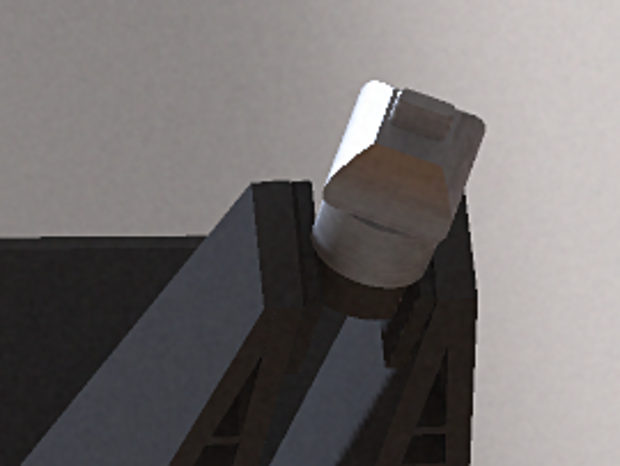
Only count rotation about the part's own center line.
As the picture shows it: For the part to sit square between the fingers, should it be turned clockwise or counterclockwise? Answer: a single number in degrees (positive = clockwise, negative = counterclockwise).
-25
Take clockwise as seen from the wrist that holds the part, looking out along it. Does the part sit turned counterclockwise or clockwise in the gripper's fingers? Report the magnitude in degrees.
counterclockwise, 25°
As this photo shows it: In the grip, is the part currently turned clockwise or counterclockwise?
clockwise
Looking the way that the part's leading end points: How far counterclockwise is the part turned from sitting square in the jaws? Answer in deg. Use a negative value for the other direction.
25
